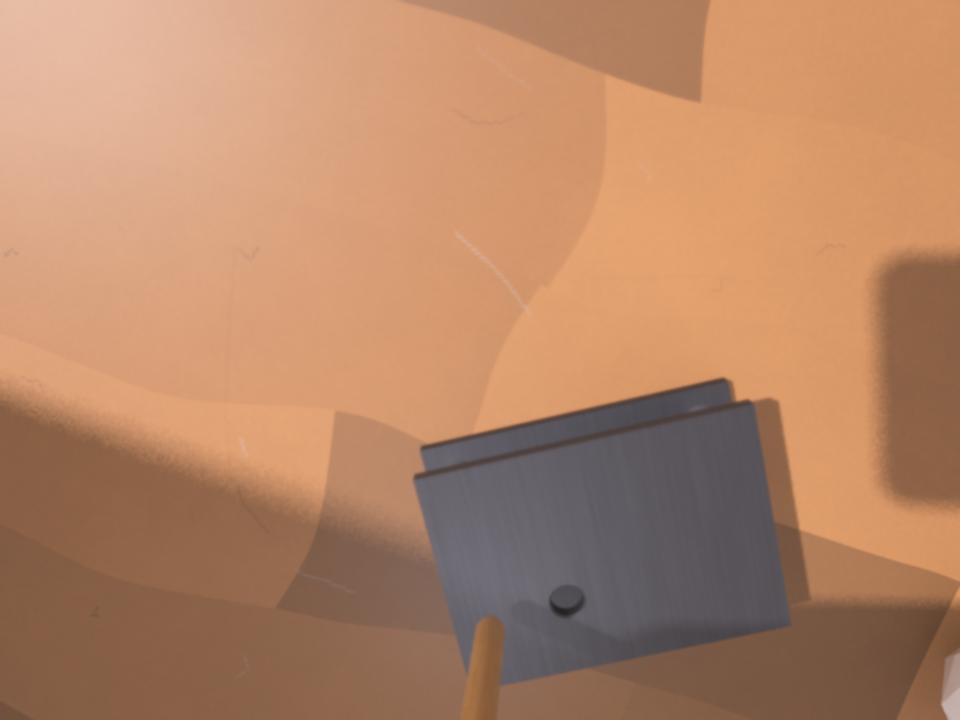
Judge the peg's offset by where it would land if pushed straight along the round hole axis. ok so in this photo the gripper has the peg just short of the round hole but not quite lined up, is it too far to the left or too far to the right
too far to the left

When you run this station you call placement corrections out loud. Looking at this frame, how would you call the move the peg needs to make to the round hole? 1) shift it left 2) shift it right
2

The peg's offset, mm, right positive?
-12 mm

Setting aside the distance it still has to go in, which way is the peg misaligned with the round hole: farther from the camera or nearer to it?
Nearer

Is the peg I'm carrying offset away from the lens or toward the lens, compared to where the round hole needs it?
It's offset toward the lens.

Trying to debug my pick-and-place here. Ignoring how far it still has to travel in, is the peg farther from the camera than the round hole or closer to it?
Closer

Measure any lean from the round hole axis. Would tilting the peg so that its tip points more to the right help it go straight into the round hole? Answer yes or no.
no

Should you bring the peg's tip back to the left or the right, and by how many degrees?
The left, 4°

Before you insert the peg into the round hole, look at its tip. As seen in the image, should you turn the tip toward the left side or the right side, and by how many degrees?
The left side, 4 degrees

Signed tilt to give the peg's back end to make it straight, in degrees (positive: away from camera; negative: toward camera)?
+3°

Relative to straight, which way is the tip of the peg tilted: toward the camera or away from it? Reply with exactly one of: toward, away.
away
